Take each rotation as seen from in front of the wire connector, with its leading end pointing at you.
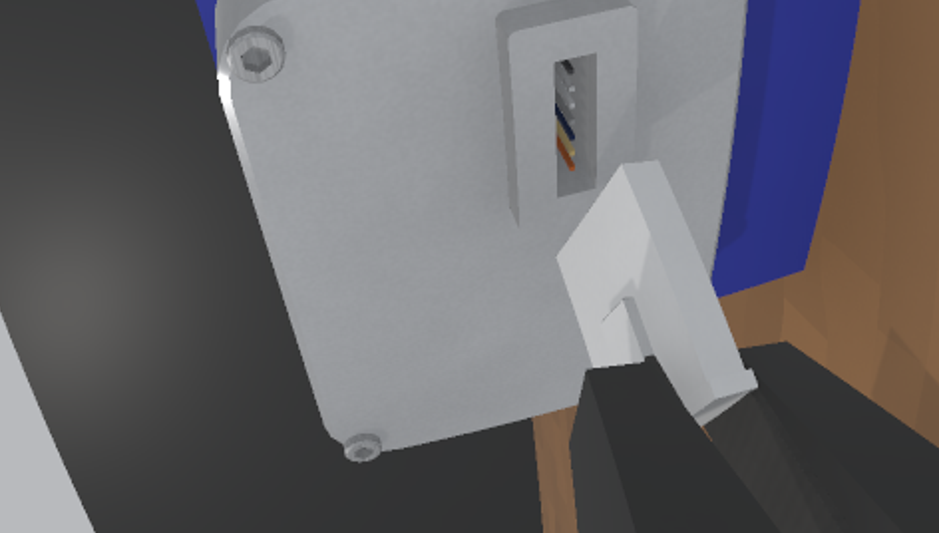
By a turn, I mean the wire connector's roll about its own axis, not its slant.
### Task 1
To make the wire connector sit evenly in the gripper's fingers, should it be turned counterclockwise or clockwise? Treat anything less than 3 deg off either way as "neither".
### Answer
Clockwise
